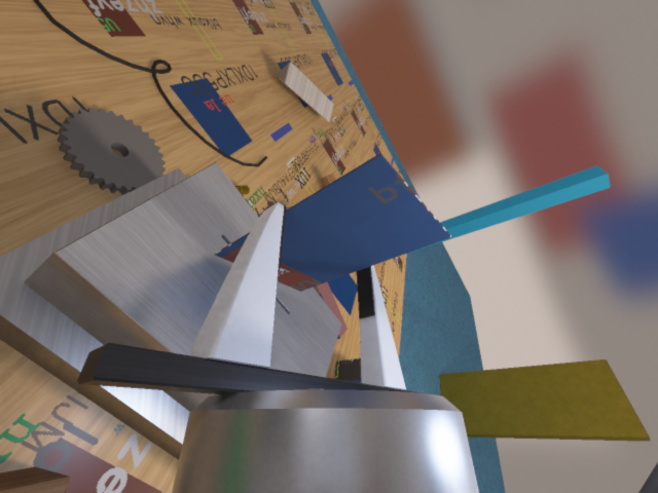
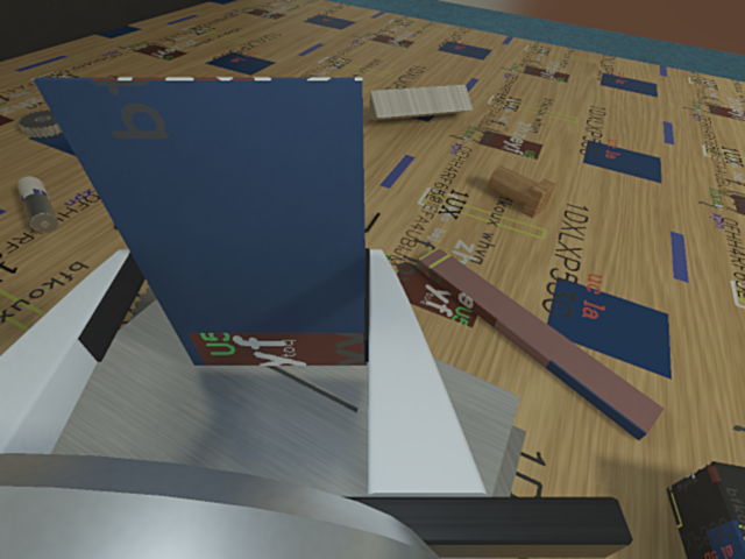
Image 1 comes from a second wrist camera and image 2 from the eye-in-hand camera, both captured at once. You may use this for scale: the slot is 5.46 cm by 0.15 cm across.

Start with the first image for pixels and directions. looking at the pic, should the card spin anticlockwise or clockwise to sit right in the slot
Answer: clockwise

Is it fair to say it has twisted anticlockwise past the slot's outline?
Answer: Yes

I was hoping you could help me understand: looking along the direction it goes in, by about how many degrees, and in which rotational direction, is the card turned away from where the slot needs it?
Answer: 27° counterclockwise

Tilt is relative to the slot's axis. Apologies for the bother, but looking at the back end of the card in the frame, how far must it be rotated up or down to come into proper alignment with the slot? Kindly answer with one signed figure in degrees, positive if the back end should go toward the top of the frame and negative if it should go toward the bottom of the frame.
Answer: -2°

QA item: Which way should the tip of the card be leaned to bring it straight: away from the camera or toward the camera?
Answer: The tip should be leaned 3° toward the camera.

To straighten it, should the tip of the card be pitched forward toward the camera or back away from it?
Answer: The tip should be pitched forward toward the camera.
